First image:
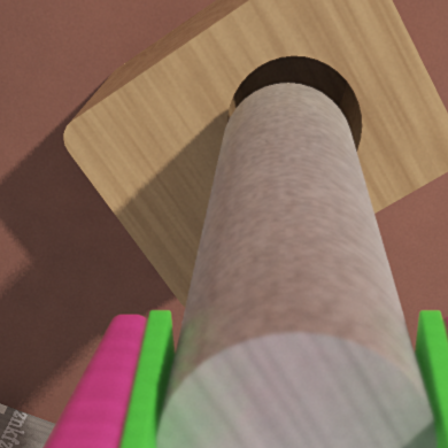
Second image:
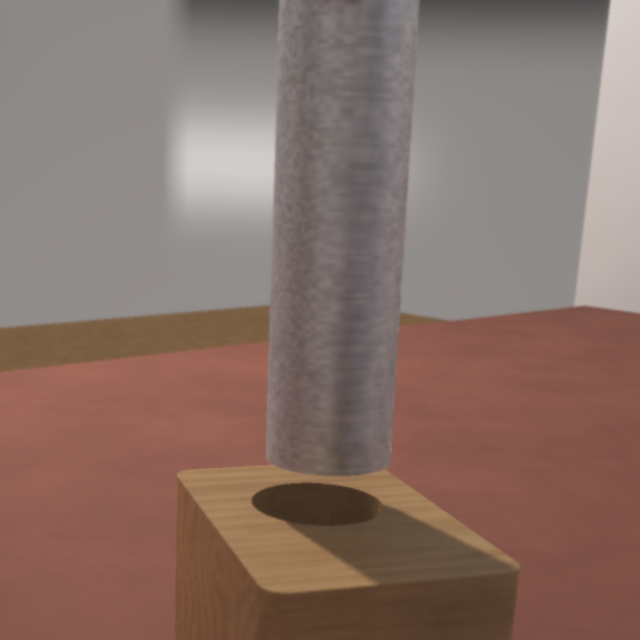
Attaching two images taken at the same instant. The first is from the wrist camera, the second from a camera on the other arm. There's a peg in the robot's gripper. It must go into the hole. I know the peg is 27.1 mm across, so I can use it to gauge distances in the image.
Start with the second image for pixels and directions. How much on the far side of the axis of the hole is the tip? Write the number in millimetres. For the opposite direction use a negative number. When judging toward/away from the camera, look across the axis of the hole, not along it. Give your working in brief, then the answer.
The second image: tip at [327, 458], hole at [317, 502]
The first image: tip at [287, 151], hole at [294, 127]
Let g be the gap along the axis, d the offset away from the second image's camera, and s the offset to the right in the second image
s ≈ 1.8 mm
In the second image it looks 9.8 mm out along the axis: 0.95 g + 0.32 d = 9.8
In the first image it looks -1.6 mm across the axis (right is positive): 0.99 d + 0.13 s = -1.6
Solving: g = 10.9 mm, d = -1.9 mm
Answer: -1.9
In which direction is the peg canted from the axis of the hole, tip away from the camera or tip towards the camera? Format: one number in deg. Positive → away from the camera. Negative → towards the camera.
-1
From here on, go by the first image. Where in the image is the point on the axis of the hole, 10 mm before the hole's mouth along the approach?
[294, 140]
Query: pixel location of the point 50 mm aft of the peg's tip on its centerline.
[290, 236]
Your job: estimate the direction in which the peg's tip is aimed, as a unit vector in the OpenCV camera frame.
[-0.01, -0.53, 0.85]
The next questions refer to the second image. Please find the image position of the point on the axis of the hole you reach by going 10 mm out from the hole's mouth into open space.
[319, 459]
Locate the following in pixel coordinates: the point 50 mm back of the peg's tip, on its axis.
[338, 224]
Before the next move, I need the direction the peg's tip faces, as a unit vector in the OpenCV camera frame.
[-0.02, 0.97, 0.25]
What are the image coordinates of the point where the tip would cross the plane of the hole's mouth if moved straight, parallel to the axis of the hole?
[325, 506]
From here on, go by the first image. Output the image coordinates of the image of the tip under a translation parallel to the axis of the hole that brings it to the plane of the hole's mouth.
[287, 137]
